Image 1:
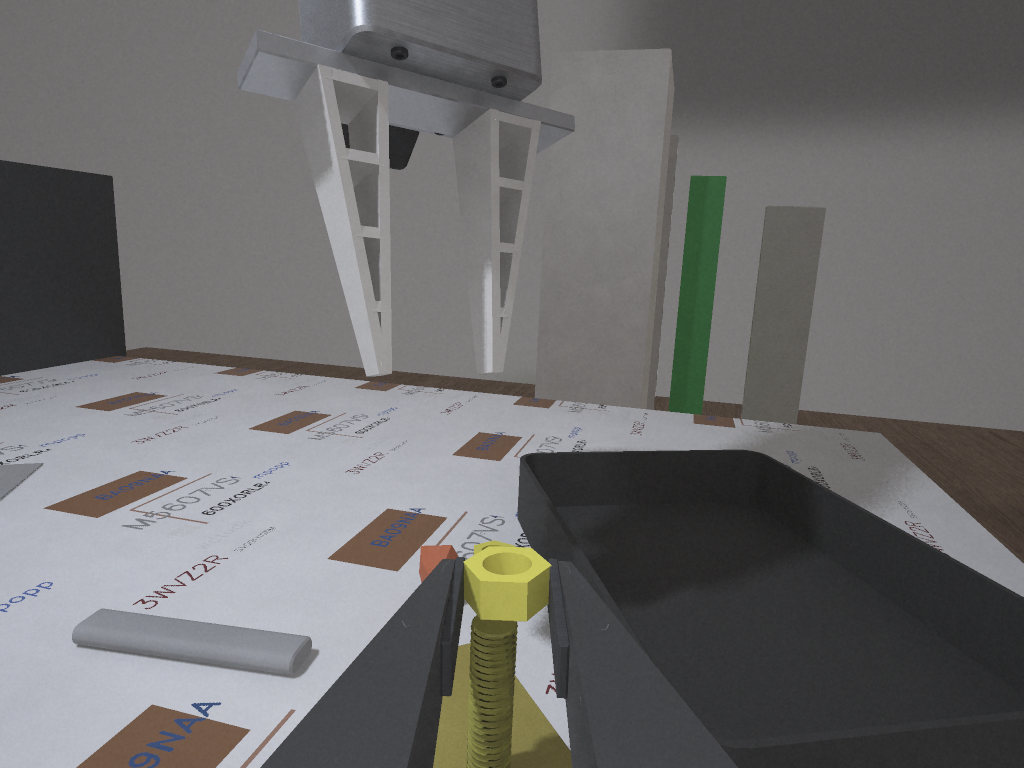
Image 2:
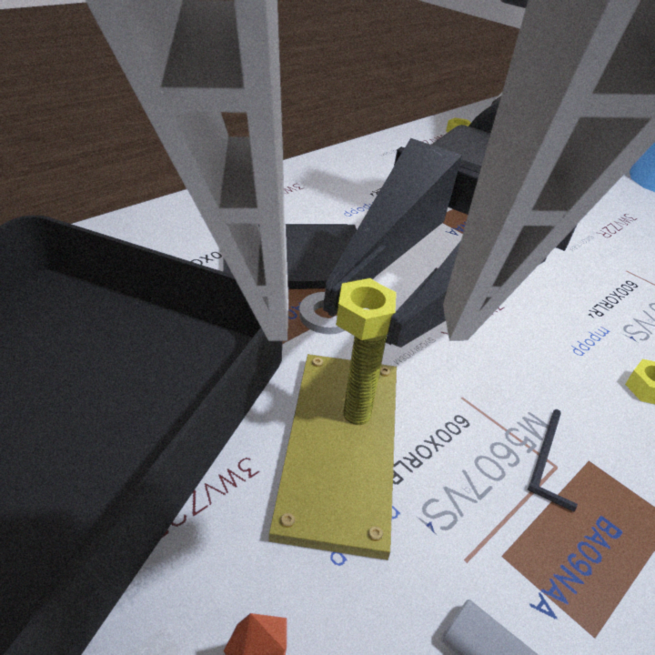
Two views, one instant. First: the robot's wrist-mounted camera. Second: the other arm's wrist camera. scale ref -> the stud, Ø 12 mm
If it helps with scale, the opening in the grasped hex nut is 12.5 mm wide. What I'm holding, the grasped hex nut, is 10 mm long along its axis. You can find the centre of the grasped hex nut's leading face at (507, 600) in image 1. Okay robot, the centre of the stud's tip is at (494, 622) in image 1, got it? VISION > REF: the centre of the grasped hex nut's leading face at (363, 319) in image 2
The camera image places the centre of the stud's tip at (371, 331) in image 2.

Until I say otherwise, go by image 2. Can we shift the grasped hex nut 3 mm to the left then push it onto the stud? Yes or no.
No. That move goes the wrong way. Move the grasped hex nut 3 mm to the right. Then slide it straight on.
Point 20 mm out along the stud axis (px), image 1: (497, 548)
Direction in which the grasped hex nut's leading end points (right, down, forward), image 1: [0.00, 0.98, 0.18]
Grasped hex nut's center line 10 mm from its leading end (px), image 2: (368, 298)
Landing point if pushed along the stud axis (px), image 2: (362, 330)
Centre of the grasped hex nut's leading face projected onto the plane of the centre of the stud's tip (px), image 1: (506, 618)

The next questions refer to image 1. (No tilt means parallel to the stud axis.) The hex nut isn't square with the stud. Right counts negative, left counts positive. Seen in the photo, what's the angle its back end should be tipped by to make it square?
-2°

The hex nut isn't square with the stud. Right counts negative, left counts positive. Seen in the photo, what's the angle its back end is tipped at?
2°
